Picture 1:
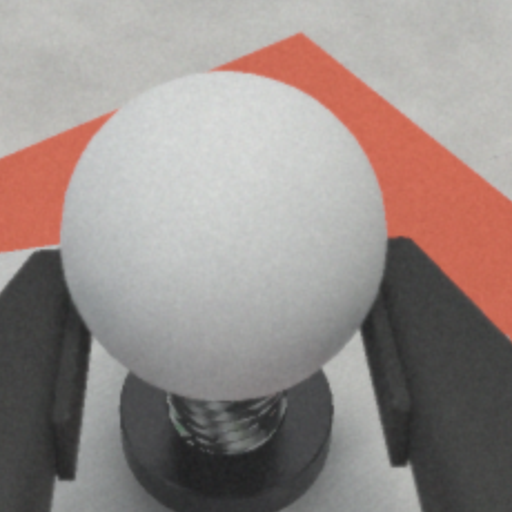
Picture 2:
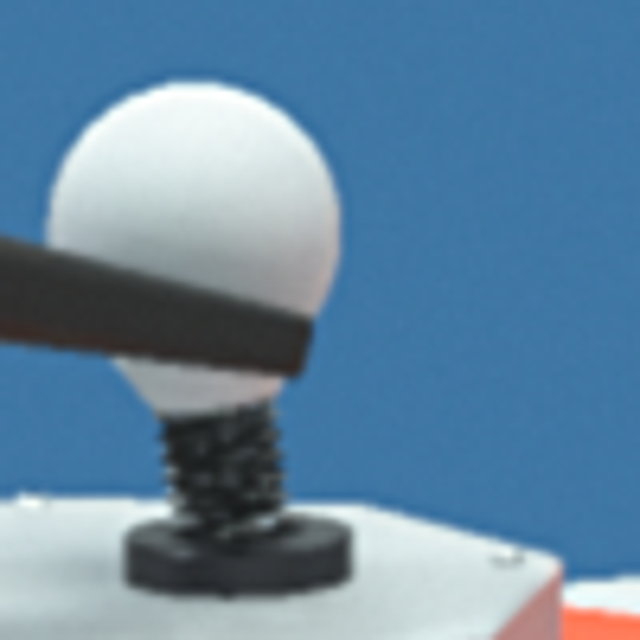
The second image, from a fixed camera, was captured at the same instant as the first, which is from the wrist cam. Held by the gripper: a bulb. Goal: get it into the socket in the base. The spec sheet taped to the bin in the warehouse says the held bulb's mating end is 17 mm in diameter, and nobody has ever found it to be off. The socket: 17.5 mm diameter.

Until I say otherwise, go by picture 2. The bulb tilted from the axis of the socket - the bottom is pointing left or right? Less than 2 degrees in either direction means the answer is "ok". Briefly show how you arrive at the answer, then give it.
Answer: Bottom at (230, 524)
50 mm back along its center line: (184, 147)
If it were straight, that would be at (222, 144)
The difference has a component of 37.9 px left
At about 7.71 px/mm, that's 37.9 / 7.71 = 4.9 mm
Its top leans asin(4.9 / 50) = 6° that way, so its bottom points right
Answer: Right
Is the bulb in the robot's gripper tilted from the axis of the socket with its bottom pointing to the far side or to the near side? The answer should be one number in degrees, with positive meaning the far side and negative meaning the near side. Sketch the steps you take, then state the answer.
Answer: If it were straight, the bulb would be seen about 80° from end-on
It's seen about 79° from end-on
Its top leans 80 - 79 = 1° to the near side, so its bottom points to the far side
Answer: 1
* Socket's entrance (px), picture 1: (226, 400)
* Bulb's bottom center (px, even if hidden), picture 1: (226, 403)
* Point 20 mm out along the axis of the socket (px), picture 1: (228, 309)
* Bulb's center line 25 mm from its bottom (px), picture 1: (225, 302)
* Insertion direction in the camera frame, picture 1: [-0.02, 0.77, 0.63]
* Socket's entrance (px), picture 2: (238, 530)
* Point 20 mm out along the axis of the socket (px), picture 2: (235, 379)
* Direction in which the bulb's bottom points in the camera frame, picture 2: [0.12, 0.98, 0.13]
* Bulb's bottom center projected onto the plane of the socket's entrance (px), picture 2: (230, 531)
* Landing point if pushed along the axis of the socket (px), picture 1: (226, 407)
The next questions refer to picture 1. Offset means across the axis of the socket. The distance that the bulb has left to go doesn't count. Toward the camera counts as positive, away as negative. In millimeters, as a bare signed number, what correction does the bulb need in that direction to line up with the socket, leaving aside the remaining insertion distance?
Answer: -1.2
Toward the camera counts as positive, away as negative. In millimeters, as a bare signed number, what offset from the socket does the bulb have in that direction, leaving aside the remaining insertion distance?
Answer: 1.2
